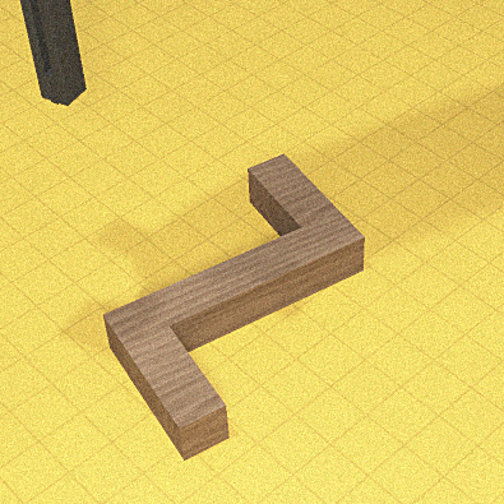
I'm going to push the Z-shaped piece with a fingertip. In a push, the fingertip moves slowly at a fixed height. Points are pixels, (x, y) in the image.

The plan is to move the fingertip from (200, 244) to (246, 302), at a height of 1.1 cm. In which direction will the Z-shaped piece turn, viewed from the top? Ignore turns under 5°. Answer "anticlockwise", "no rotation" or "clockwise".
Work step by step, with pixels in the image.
In the image, it goes mostly down.
The center of mass is at (239, 291).
The push's line passes through the center of mass.
Pushing down, through the center of mass, slides it with almost no turn.
Answer: no rotation
